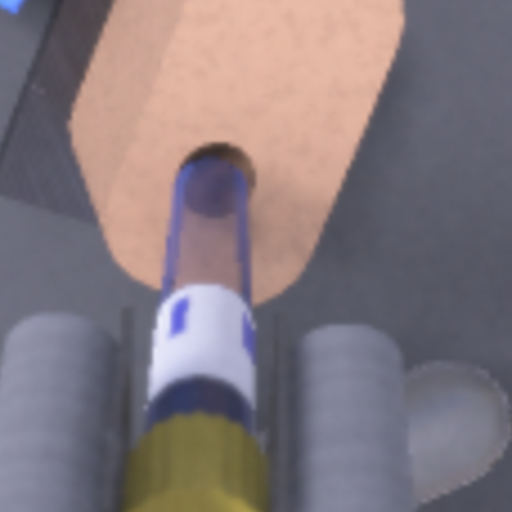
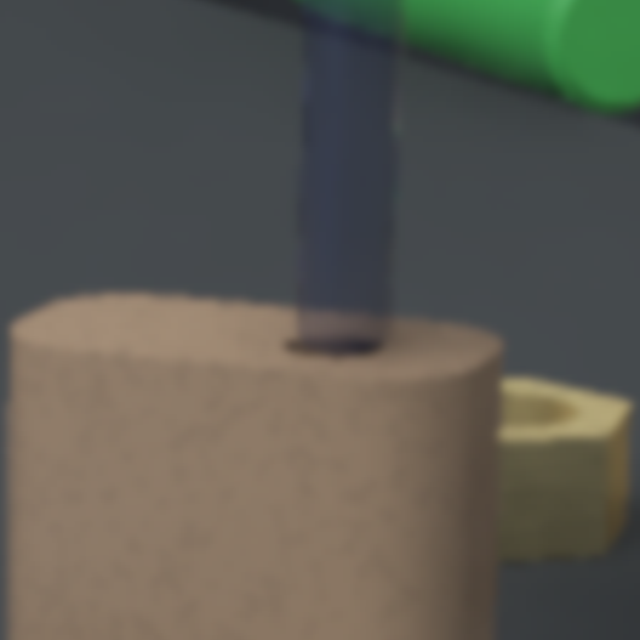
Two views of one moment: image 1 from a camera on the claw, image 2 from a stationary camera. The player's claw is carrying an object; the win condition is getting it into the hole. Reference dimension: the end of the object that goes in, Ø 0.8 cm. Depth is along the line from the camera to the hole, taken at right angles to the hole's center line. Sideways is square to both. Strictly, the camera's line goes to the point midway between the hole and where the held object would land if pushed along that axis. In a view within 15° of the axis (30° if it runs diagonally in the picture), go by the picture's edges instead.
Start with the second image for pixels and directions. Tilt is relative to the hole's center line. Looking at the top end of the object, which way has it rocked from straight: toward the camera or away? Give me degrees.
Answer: Toward the camera, 11°
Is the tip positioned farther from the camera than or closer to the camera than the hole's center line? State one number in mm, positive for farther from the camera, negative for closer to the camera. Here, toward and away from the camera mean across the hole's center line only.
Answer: -0.7
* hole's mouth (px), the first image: (216, 180)
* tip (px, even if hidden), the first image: (210, 191)
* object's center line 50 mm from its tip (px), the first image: (201, 397)
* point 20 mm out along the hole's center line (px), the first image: (255, 246)
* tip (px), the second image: (342, 339)
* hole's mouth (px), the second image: (332, 347)
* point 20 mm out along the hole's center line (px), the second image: (337, 118)
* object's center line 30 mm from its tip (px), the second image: (355, 10)
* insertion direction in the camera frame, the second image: [-0.02, 0.97, 0.22]
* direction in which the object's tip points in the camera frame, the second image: [-0.03, 0.91, 0.41]
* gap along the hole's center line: 0.9 mm
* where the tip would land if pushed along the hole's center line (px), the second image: (342, 348)
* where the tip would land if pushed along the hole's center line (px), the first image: (209, 188)
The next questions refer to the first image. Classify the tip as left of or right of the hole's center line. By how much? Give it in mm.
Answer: left, 1.0 mm
